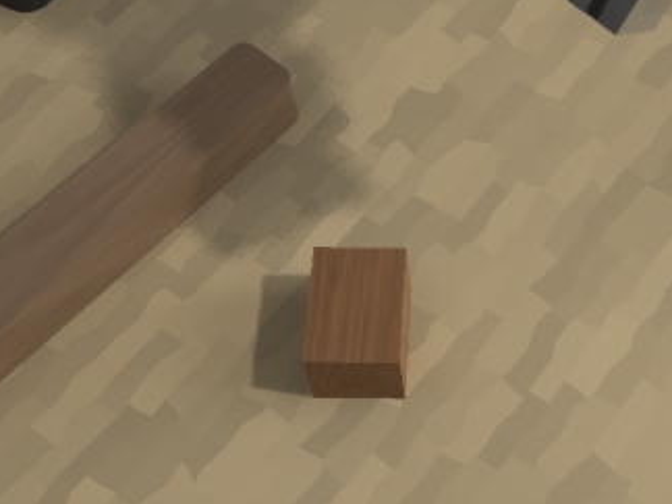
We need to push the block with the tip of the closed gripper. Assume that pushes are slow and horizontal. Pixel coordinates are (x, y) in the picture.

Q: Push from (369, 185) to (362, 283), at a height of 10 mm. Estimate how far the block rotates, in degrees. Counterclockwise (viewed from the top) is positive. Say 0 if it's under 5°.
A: 0
